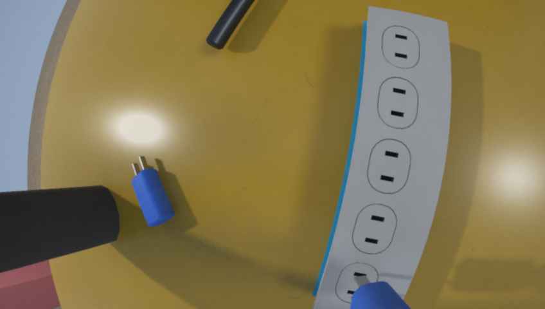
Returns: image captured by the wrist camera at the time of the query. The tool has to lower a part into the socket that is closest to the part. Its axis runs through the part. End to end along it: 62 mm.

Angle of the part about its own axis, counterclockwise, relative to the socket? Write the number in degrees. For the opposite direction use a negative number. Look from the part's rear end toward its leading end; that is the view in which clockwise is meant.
11
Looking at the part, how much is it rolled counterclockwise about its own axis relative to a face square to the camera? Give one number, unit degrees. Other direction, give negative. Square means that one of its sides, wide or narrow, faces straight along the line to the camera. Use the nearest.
-33
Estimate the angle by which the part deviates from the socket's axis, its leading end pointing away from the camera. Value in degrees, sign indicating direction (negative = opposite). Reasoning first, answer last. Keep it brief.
Leading end at (357, 286)
10 mm back along its center line: (364, 296)
If it were straight, that would be at (358, 296)
The difference has a component of 1.2 px away from the camera
At about 1.58 px/mm, that's 1.2 / 1.58 = 0.8 mm
Its rear end leans asin(0.8 / 10) = 5° that way, so its leading end points toward the camera
Answer: -5
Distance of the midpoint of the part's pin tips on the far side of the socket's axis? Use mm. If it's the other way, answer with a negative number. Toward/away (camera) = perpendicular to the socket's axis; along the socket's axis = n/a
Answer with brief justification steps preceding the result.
Leading end at (357, 286), socket at (356, 284)
Gap along the axis ≈ 8.5 mm
Pushed straight in, it lands at (357, 279)
Its miss has a component of 4.6 px toward the camera
Scale that way ≈ 1.45 px/mm
Offset = 4.6 / 1.45 = 3.2 mm
Answer: -3.2
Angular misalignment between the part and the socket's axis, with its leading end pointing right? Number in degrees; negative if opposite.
-18
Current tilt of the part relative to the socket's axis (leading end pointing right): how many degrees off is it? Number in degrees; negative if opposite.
-18
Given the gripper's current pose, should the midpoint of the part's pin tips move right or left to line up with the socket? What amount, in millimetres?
Left, 0.5 mm
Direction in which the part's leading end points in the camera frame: [0.00, 0.00, 1.00]
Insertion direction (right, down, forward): [0.32, 0.03, 0.95]
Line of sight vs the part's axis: 40 deg
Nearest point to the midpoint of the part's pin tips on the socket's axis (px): (356, 291)
